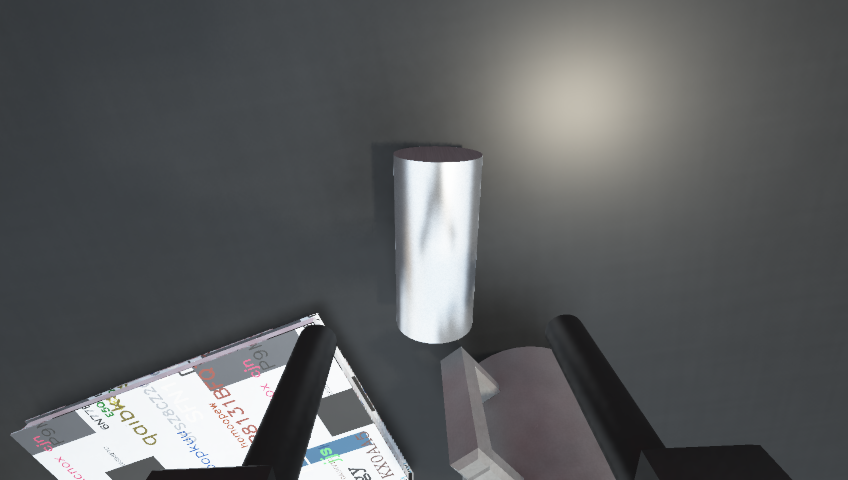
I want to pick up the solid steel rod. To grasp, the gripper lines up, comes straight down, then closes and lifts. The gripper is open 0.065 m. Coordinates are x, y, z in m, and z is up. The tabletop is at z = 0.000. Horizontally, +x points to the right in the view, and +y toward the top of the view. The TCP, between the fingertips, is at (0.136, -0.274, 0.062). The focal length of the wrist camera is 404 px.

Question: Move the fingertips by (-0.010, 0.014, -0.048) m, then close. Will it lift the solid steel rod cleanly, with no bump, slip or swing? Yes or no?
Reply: Yes
